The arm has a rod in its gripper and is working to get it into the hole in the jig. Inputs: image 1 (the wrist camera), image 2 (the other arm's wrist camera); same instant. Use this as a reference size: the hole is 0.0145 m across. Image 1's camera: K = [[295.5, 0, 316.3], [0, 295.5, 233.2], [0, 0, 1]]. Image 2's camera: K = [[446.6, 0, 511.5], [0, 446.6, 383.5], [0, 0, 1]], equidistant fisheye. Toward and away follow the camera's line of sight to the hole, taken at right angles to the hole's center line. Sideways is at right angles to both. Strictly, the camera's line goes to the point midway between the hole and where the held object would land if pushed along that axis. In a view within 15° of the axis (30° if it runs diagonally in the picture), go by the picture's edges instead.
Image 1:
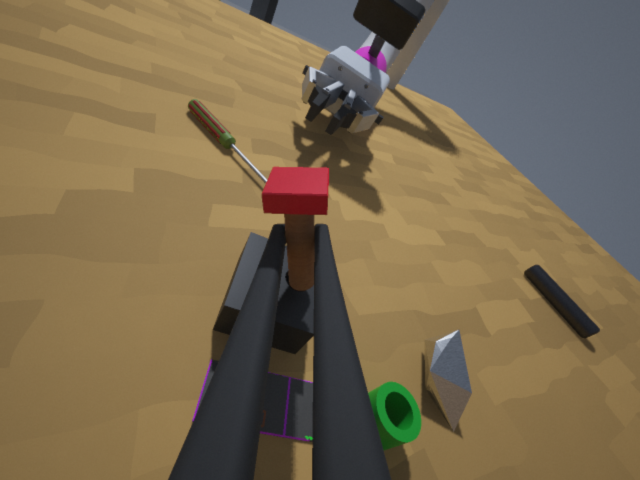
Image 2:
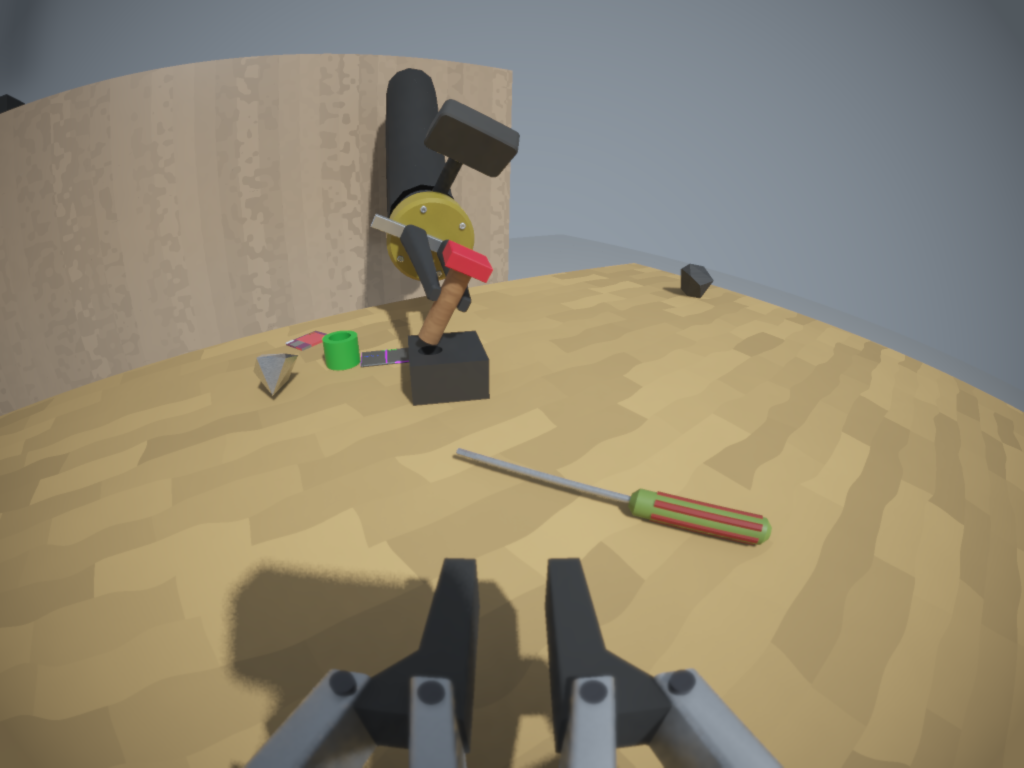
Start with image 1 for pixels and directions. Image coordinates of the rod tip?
x=302, y=281
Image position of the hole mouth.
x=297, y=279
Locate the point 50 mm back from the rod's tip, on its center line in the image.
x=298, y=193
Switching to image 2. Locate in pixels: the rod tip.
x=428, y=338
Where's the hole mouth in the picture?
x=430, y=350
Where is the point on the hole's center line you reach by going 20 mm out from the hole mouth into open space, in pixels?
x=428, y=317
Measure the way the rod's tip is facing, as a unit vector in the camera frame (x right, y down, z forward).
[-0.47, 0.79, 0.40]
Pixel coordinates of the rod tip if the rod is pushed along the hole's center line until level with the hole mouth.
x=428, y=347
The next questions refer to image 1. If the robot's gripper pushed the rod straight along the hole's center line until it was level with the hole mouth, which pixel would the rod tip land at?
x=297, y=287
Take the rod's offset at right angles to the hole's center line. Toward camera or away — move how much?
4 mm away from the camera.
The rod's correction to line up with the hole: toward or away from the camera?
Away
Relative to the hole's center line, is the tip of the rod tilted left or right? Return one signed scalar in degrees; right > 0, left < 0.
27
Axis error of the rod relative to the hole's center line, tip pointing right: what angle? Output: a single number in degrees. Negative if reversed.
27
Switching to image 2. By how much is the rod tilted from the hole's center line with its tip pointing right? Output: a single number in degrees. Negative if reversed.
-26
